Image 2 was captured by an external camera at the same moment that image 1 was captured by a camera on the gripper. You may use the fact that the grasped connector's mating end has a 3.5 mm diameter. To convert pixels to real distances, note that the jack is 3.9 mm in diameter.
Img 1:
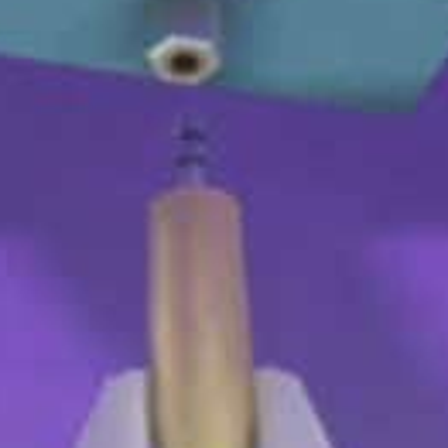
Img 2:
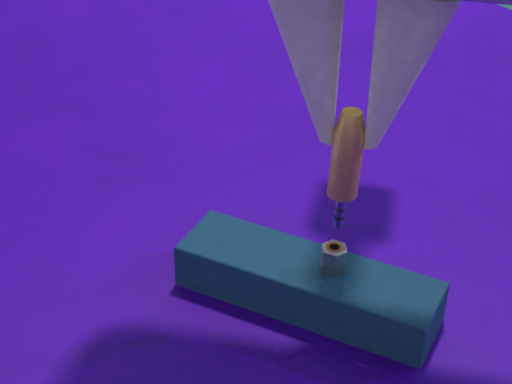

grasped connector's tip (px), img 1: [188, 111]
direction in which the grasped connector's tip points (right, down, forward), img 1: [-0.05, -0.76, 0.65]
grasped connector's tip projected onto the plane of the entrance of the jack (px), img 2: [336, 246]
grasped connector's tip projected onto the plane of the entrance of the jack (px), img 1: [188, 60]
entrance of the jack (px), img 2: [334, 246]
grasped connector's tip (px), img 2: [337, 227]
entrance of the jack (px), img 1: [184, 62]
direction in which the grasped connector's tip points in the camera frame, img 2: [-0.05, 0.83, 0.56]
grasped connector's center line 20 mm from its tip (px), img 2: [343, 178]
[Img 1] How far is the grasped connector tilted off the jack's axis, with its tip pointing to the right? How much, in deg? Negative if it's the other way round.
-2
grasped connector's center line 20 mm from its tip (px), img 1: [195, 259]
